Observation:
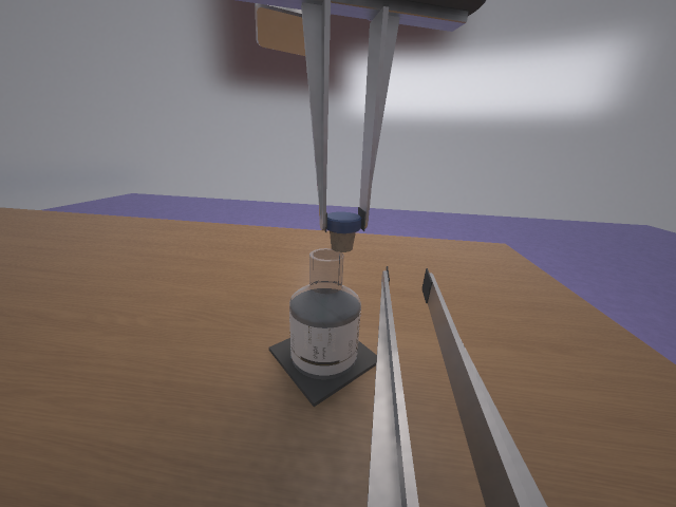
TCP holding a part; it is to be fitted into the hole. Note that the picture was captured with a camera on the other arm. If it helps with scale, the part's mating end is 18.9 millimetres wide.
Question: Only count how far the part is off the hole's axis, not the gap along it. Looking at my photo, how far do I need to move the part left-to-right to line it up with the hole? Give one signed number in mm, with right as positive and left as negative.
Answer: -10.9 mm
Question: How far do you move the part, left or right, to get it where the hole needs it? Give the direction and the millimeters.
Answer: 10.9 mm left
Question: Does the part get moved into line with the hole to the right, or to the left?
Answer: left
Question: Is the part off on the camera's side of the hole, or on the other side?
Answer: the other side
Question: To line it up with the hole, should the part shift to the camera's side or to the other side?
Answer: the camera's side
